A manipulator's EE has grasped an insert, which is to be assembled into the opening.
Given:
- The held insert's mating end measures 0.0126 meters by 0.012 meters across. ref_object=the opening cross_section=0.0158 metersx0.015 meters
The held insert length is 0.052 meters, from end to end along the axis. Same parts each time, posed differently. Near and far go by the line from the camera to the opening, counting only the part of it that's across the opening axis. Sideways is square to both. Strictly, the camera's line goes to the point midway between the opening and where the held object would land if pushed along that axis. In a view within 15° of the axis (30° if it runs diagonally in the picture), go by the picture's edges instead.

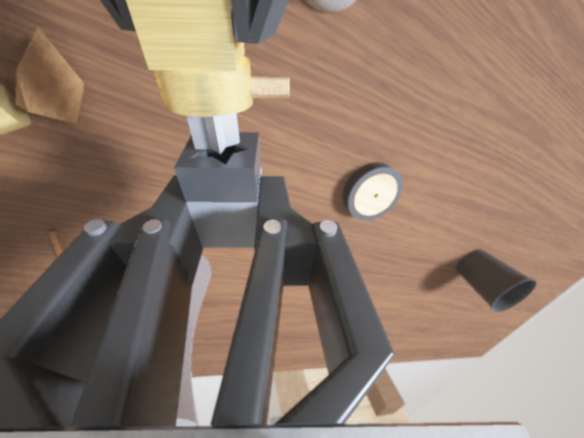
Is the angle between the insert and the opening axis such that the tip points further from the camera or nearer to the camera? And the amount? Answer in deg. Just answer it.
0°
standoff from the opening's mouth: 1.6 mm

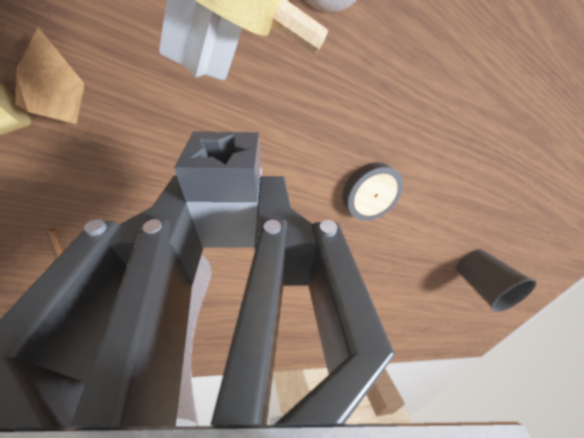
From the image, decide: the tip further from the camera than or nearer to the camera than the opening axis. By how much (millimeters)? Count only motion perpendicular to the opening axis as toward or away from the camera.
nearer, 8.6 mm
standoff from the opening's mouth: 24.1 mm

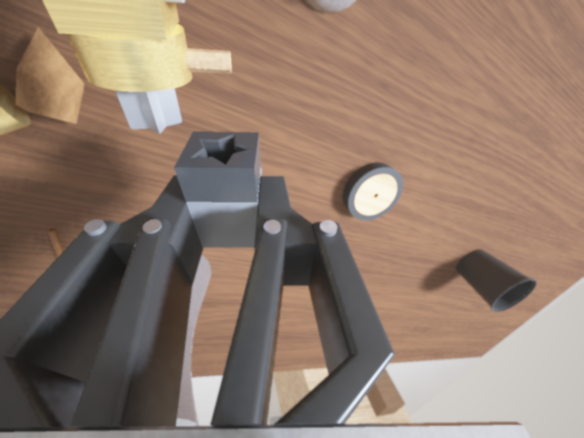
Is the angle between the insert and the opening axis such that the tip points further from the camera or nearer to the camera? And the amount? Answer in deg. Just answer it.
further, 4°
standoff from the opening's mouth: 8.3 mm

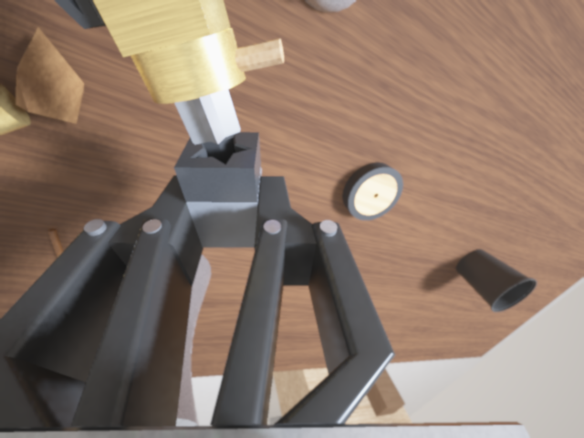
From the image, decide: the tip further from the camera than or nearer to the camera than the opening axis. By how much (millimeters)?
nearer, 5.0 mm
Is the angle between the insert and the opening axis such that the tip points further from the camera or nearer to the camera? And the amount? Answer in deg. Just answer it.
nearer, 7°
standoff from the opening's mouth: 6.5 mm

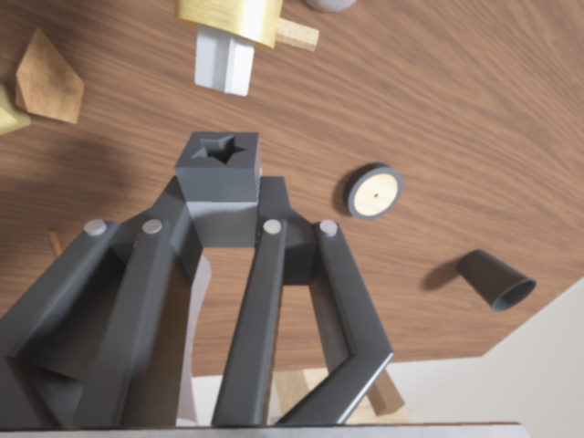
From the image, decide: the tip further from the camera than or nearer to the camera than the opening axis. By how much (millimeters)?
further, 0.1 mm
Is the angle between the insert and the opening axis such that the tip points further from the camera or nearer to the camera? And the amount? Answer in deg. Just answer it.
nearer, 14°
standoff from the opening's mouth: 16.2 mm

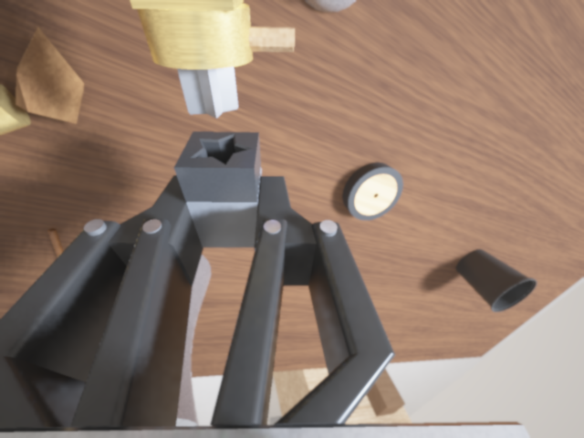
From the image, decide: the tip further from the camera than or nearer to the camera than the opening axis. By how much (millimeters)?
0.0 mm
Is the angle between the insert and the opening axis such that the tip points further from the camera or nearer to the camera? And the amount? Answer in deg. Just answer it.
0°
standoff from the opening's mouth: 11.6 mm

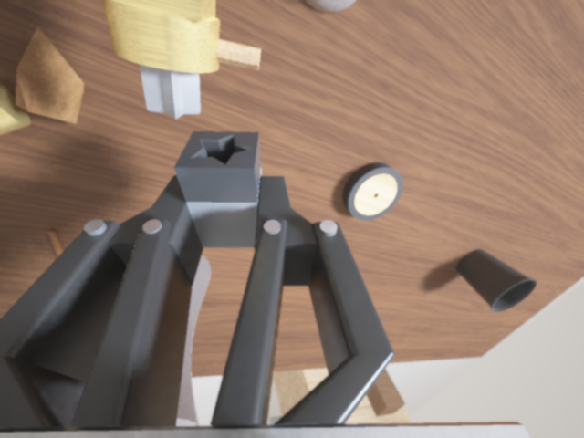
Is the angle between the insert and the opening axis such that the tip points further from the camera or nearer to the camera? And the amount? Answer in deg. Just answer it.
0°
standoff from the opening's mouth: 11.3 mm

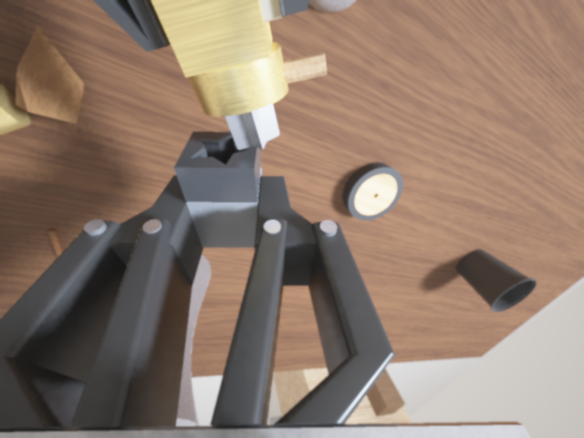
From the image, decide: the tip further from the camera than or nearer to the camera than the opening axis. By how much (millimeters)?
nearer, 2.6 mm
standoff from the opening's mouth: 3.2 mm
